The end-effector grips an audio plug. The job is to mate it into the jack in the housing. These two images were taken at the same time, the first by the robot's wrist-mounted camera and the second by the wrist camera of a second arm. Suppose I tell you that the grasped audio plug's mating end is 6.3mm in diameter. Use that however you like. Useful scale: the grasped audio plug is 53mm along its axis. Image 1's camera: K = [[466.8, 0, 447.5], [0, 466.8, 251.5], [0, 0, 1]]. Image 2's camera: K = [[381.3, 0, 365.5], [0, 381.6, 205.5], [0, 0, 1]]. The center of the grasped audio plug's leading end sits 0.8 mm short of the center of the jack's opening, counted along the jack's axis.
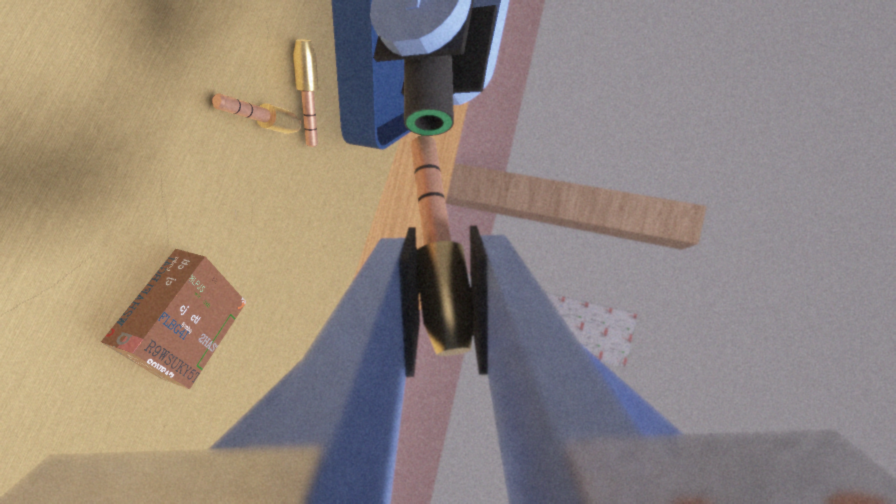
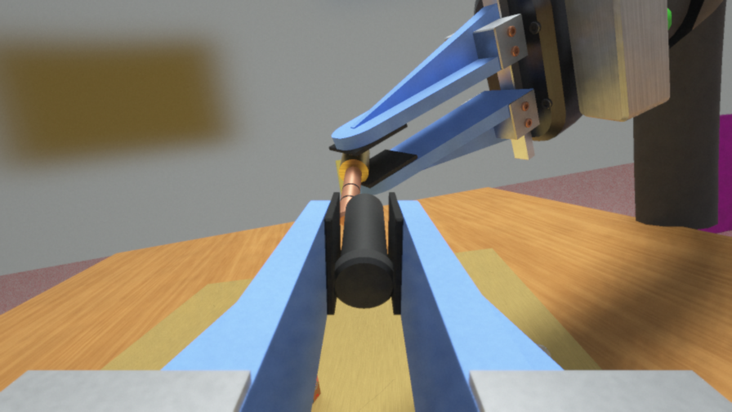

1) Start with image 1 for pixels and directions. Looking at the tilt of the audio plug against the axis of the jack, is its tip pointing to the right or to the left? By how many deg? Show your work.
Tip at [422, 140]
50 mm back along its center line: [451, 338]
If it were straight, that would be at [425, 344]
The difference has a component of 25.8 px to the right
At about 4.66 px/mm, that's 25.8 / 4.66 = 5.5 mm
Its tail end leans asin(5.5 / 50) = 6° that way, so its tip points to the left
Answer: 6° left

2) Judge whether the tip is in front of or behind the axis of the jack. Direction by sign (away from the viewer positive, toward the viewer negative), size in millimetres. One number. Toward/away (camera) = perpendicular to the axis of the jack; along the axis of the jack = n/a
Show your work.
Image 1: tip at [422, 140], jack at [429, 122]
Image 2: tip at [347, 221], jack at [364, 210]
Let g be the gap along the axis, d the offset away from image 1's camera, and s the offset to the right in image 1
s ≈ -1.7 mm
In image 1 it looks 4.2 mm out along the axis: 0.85 g + 0.53 d = 4.2
In image 2 it looks -5.5 mm across the axis (right is positive): -0.92 d - 0.4 s = -5.5
Solving: g = 0.8 mm, d = 6.7 mm
Answer: 6.7

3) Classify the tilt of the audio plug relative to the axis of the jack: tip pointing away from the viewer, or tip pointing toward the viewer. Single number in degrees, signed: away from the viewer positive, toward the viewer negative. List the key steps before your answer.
If it were straight, the audio plug would be seen about 60° from end-on
It's seen about 55° from end-on
Its tail end leans 60 - 55 = 5° toward the viewer, so its tip points away from the viewer
Answer: 5

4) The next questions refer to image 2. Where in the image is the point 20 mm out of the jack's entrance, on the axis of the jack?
[364, 183]

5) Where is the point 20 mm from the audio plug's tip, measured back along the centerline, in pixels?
[351, 186]

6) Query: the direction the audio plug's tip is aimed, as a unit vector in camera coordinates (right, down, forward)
[-0.04, 0.58, -0.81]

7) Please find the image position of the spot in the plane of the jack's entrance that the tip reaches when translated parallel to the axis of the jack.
[346, 222]

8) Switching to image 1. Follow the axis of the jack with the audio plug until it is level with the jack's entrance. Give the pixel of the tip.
[422, 137]
